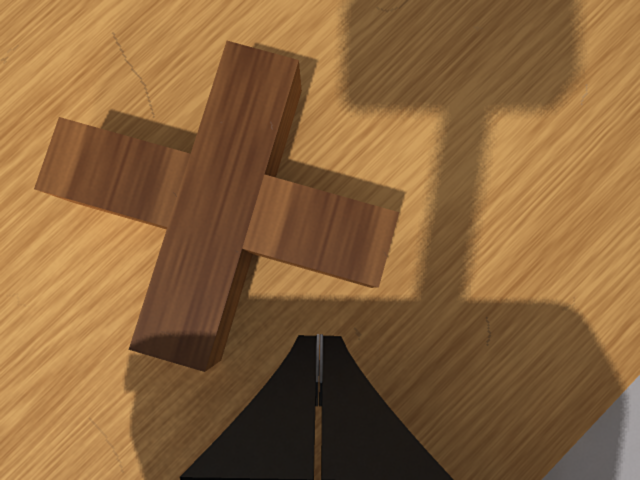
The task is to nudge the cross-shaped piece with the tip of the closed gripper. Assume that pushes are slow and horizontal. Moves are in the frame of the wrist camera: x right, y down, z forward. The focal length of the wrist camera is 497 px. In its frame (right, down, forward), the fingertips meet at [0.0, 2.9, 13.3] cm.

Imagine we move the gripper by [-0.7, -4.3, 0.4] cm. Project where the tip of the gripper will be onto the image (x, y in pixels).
[292, 187]

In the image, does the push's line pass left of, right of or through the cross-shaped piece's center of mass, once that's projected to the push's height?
Right of it

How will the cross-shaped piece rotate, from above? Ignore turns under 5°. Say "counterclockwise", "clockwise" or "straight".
counterclockwise

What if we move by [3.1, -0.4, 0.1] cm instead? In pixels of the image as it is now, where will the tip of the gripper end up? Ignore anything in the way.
[432, 330]

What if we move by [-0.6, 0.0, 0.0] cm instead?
[298, 346]
